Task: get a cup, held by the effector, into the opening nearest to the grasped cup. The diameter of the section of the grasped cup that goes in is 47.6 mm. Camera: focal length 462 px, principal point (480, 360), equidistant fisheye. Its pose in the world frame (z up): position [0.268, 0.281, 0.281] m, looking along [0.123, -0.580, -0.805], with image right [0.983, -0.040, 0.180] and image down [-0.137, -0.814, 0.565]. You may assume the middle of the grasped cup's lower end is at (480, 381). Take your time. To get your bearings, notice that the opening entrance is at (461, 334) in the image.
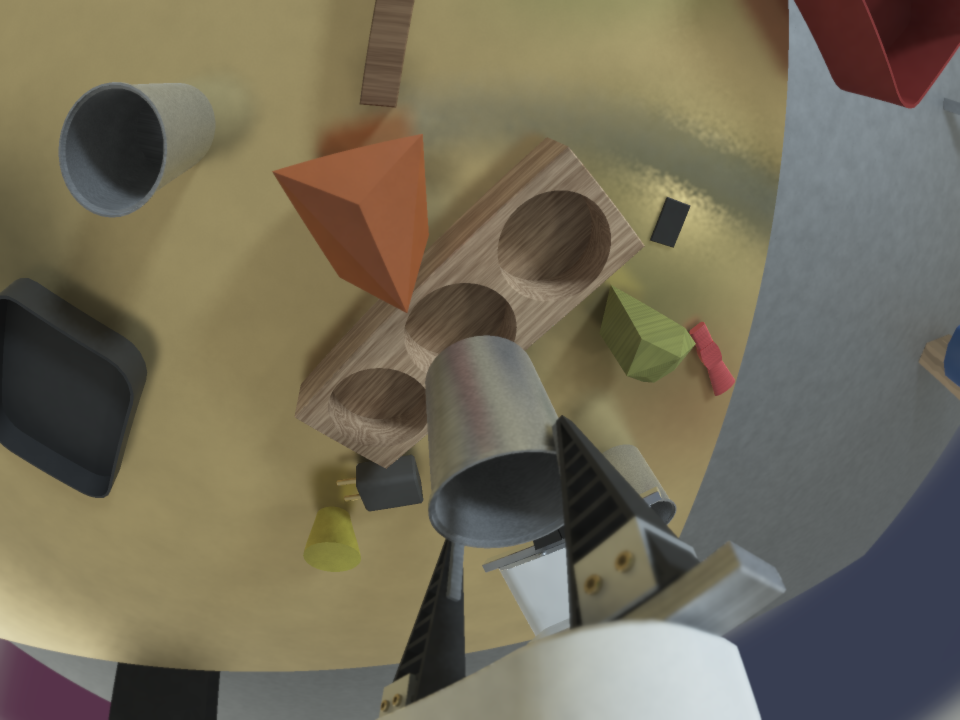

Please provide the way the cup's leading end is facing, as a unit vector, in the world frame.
[0.02, 0.03, -1.00]
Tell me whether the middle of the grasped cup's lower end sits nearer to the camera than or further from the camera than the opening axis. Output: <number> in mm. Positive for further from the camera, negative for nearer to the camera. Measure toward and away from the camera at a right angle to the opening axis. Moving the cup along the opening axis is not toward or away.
-5.9
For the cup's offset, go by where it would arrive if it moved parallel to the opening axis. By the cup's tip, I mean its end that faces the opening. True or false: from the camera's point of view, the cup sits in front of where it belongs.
True
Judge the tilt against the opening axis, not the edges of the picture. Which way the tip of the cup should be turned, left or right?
It should be turned to the left.
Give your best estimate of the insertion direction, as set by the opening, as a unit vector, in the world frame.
[0.00, 0.00, -1.00]
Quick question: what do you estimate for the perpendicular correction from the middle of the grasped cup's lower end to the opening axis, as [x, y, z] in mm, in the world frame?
[-1.4, -6.3, 0.0]
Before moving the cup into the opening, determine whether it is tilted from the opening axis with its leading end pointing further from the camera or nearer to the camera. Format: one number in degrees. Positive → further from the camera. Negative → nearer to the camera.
-1
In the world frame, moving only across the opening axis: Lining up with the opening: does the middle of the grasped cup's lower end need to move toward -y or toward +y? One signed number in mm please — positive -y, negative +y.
6.3
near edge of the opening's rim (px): (446, 285)
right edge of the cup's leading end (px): (532, 367)
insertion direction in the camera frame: [-0.18, -0.57, 0.81]
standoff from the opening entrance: 49.3 mm
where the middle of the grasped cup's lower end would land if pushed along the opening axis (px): (462, 324)
